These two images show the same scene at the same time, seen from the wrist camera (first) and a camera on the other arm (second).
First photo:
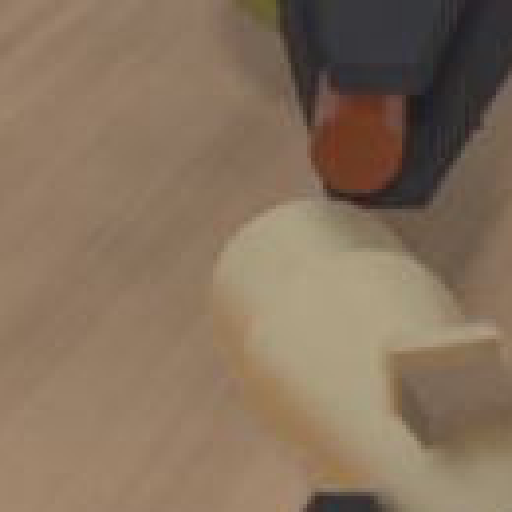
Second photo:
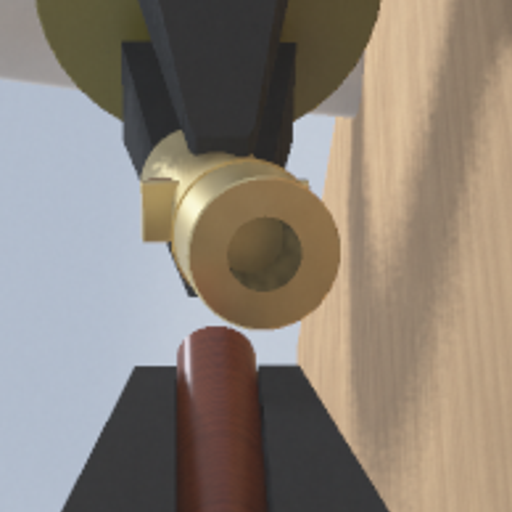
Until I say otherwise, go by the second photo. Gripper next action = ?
Swing the gripped cover's back end 8° right and 19° to the near side, pivoting on its leading end. Shift the gripped cover 7 mm left and 3 mm to the far side. Then guide it straight on.
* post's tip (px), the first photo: [355, 152]
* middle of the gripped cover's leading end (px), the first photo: [308, 295]
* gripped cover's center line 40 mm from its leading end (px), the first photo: [447, 484]
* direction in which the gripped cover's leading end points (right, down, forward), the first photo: [-0.37, -0.34, 0.86]
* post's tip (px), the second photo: [216, 359]
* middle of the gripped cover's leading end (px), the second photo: [264, 254]
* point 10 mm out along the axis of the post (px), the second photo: [214, 312]
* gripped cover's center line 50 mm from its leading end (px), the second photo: [212, 198]
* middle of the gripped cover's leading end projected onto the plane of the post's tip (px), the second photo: [272, 333]
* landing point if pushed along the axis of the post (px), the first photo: [321, 209]

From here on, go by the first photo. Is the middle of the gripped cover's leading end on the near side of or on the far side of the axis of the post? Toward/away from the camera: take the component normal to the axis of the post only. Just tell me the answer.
far side

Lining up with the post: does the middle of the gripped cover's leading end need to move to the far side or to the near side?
near side
